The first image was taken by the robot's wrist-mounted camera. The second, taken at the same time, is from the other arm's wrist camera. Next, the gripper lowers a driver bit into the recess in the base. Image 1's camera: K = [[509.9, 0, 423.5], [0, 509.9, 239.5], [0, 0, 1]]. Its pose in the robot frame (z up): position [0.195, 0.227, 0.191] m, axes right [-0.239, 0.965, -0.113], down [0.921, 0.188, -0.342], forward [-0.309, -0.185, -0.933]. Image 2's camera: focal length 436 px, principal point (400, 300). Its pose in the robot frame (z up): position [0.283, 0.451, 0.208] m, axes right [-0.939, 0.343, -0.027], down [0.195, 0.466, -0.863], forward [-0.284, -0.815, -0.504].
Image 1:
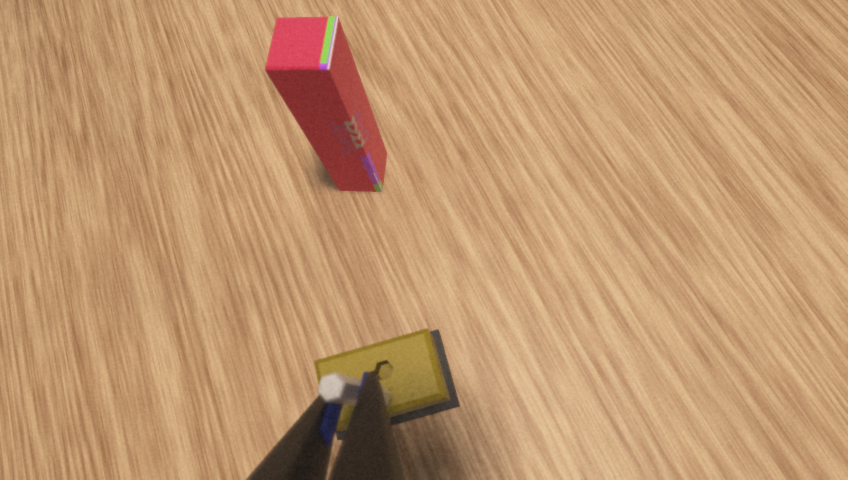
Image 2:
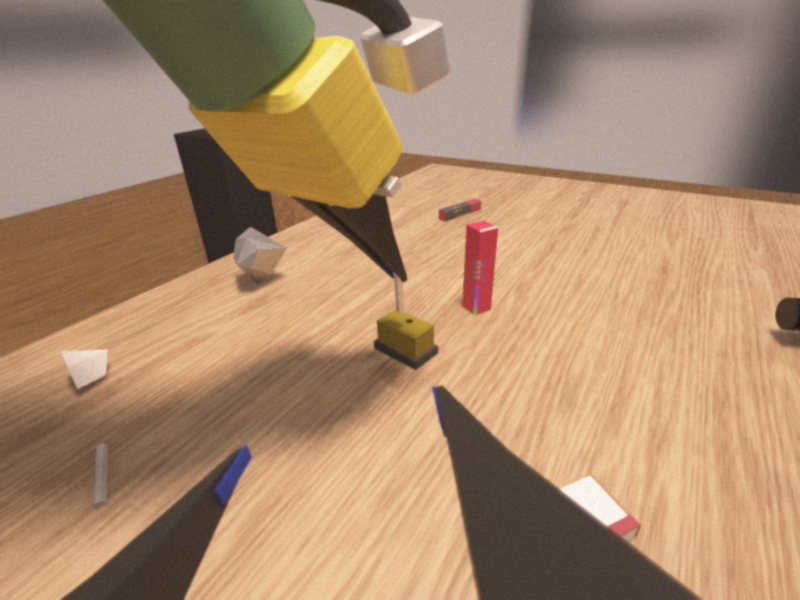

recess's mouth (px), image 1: (383, 370)
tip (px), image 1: (380, 396)
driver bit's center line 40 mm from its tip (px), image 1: (337, 388)
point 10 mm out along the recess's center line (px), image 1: (377, 366)
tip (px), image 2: (400, 310)
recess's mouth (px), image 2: (409, 321)
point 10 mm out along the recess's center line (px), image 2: (408, 309)
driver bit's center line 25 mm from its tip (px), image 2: (398, 279)
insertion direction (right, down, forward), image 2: [0.03, 0.86, 0.50]
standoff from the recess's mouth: 13 mm
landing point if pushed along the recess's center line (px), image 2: (400, 326)
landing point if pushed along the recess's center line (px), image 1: (389, 399)
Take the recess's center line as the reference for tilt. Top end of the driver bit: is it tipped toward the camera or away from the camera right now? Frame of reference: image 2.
away
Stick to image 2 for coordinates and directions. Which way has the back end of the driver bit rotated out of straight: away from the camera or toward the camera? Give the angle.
Away from the camera, 2°
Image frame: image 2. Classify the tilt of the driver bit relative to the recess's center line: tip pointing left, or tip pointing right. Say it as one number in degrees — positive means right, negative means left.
2
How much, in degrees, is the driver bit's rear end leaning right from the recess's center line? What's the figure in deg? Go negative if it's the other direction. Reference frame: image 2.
-2
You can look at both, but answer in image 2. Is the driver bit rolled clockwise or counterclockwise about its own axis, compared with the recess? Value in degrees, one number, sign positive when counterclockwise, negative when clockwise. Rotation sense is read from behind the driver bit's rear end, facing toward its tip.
1
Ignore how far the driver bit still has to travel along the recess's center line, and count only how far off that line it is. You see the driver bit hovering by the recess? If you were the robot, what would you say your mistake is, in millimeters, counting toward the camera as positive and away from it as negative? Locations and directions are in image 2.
+6 mm
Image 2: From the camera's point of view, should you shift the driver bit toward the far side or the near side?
The far side
